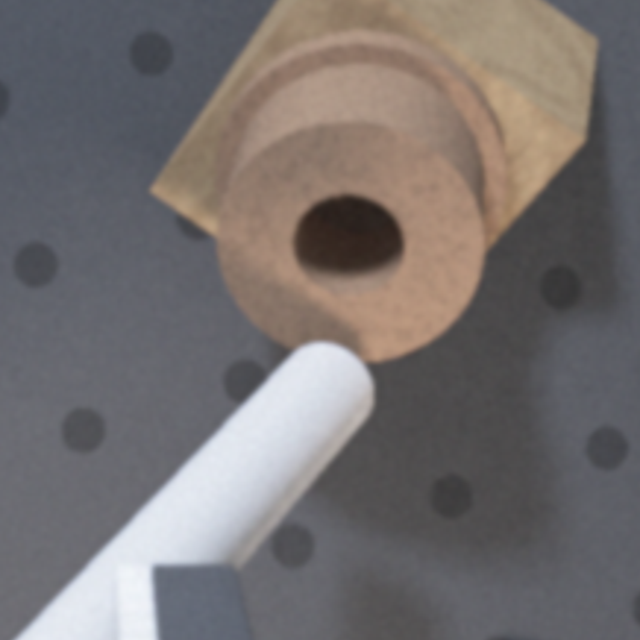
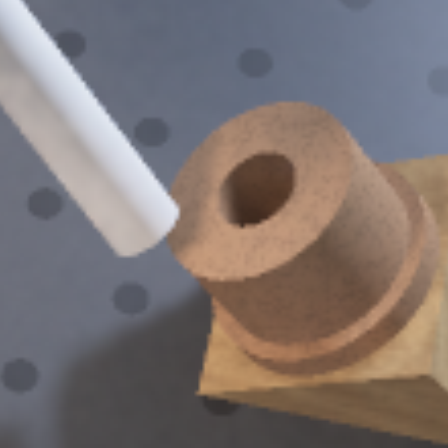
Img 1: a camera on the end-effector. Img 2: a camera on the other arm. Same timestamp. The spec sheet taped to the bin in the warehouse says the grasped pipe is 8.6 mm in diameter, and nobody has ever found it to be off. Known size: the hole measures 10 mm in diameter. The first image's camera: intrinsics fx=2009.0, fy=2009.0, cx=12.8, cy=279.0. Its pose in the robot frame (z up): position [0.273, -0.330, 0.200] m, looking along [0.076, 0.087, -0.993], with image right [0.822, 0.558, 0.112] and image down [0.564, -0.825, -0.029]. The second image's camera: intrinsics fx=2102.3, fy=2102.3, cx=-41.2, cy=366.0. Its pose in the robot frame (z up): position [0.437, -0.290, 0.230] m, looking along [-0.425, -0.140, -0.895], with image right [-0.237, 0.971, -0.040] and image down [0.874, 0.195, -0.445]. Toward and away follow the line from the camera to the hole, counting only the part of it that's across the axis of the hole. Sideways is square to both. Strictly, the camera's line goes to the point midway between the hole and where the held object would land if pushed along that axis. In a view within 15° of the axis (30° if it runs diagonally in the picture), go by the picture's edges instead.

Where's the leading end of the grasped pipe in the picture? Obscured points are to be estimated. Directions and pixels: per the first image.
(328,387)
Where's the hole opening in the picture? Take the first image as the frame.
(348,245)
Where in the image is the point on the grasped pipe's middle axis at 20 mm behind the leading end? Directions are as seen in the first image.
(241,483)
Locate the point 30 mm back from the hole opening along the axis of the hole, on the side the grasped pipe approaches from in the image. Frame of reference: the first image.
(323,406)
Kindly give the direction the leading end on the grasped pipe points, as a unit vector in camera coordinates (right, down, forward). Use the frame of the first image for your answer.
[0.48, -0.36, 0.80]
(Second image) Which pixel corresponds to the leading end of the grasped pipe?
(146,229)
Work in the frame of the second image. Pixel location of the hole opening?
(256,189)
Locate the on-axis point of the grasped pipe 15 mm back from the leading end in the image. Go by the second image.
(72,133)
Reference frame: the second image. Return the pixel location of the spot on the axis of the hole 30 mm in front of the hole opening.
(120,34)
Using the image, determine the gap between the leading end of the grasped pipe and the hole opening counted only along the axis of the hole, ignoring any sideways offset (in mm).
4.0
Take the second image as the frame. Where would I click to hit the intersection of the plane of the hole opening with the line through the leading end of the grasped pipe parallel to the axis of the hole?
(163,247)
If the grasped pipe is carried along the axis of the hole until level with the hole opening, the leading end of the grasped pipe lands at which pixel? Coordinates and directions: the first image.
(331,367)
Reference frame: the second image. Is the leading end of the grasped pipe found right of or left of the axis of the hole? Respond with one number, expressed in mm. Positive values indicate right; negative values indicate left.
-12.1
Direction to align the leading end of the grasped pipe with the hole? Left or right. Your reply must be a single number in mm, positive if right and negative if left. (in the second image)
12.1
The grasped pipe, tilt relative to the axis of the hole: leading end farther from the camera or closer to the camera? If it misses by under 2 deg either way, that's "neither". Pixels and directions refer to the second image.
Closer
